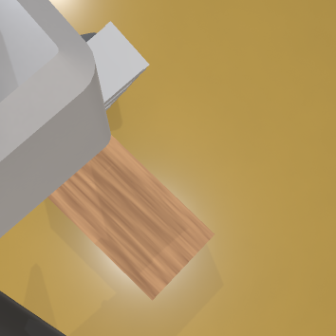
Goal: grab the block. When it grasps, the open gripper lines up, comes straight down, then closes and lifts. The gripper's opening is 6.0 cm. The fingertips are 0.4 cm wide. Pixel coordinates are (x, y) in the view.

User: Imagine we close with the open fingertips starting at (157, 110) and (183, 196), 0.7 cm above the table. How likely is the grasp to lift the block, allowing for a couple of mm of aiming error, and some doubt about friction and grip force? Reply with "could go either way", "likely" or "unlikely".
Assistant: unlikely
